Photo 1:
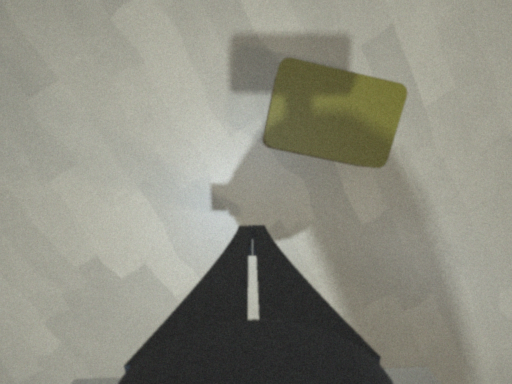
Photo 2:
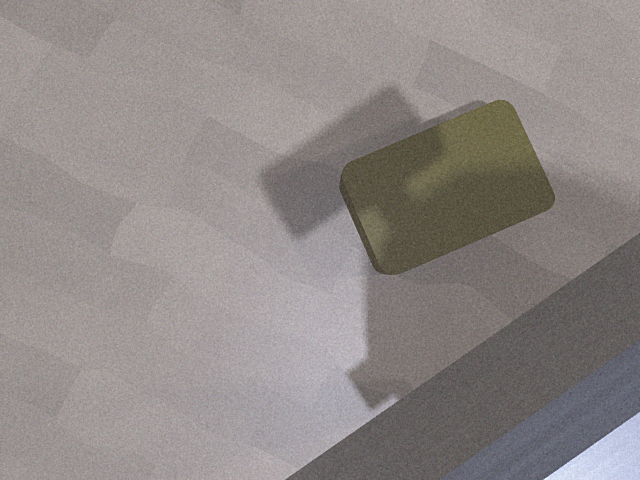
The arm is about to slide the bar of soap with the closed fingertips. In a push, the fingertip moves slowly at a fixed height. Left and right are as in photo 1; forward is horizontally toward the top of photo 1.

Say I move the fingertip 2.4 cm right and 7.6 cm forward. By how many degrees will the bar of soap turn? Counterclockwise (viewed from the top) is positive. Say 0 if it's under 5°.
-21

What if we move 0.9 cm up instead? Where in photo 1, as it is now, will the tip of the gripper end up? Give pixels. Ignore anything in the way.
[251, 233]

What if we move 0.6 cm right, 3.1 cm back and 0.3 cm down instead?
[260, 266]
